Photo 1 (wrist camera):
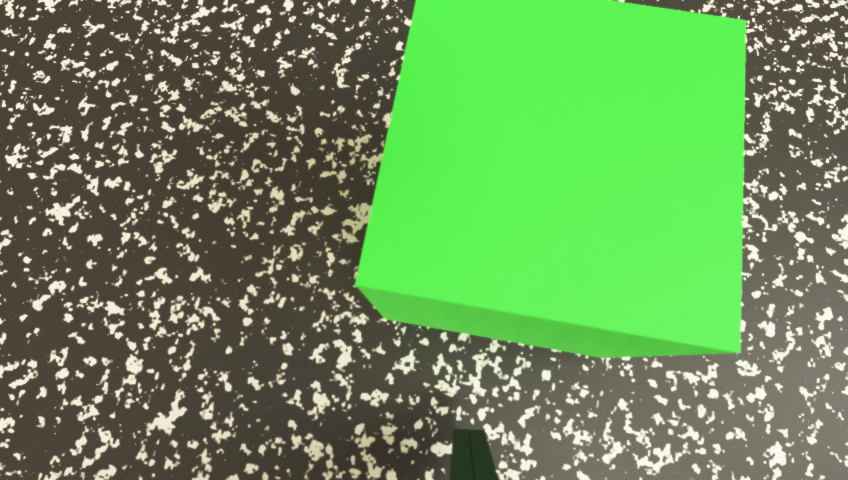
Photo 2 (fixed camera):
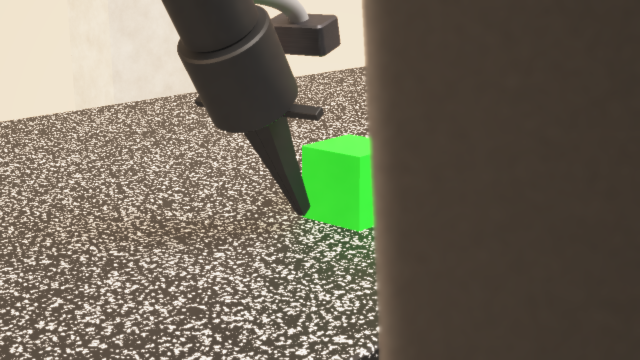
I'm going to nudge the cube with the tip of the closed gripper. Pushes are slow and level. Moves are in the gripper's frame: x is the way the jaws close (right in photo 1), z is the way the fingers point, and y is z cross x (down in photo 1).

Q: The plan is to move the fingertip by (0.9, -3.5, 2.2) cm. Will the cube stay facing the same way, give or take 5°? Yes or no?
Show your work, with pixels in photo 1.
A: The push goes from (466, 443) to (508, 259).
In photo 1, it goes mostly up.
The center of mass is at (528, 200). Projected to the push's height, it's at (516, 218).
The push's line passes through the center of mass.
Pushing up, through the center of mass, slides it with almost no turn.
Answer: Yes

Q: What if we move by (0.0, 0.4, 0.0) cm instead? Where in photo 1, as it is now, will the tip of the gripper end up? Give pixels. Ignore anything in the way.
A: (465, 460)
